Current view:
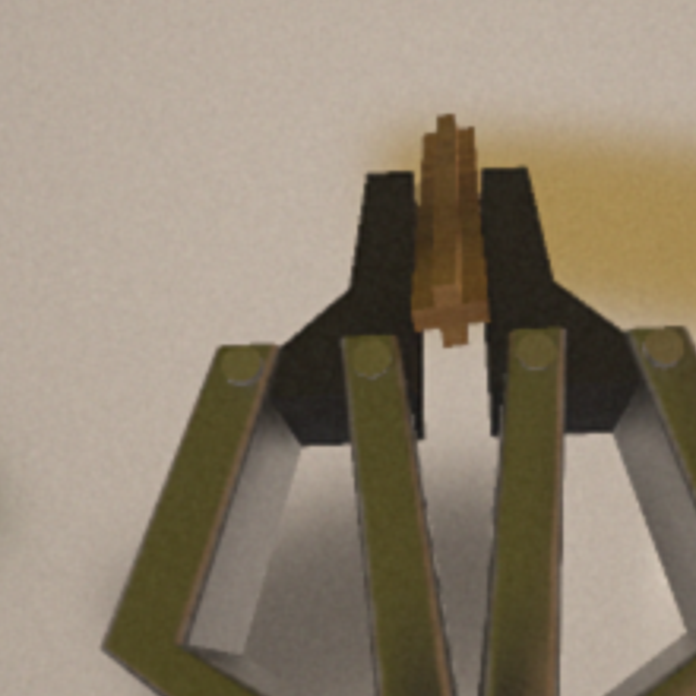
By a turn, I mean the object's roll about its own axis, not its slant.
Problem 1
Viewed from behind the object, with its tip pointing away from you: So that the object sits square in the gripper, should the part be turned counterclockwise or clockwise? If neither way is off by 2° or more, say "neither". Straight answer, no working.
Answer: Clockwise

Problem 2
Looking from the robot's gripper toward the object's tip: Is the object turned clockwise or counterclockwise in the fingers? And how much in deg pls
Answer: Counterclockwise, 7.1°
